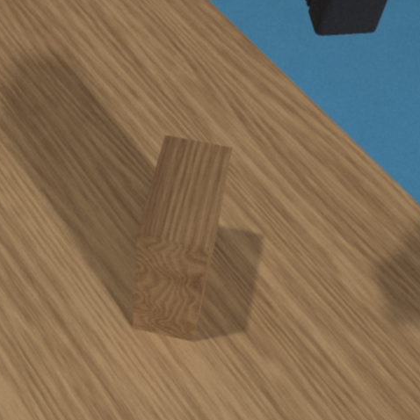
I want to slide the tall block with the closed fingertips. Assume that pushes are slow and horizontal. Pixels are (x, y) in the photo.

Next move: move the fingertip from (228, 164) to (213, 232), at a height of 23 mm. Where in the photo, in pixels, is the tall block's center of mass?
(179, 242)

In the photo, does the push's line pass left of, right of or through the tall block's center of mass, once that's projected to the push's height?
Right of it

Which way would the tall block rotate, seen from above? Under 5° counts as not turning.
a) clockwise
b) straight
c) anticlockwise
a
